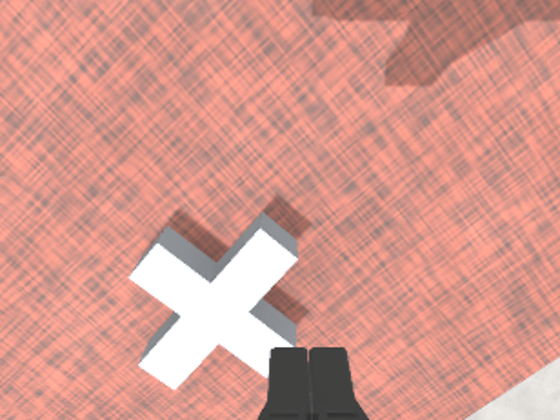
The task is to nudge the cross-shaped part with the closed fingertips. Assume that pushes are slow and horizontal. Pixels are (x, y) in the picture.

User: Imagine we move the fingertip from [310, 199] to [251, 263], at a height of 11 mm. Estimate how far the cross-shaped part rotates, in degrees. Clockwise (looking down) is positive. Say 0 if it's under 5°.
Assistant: 0
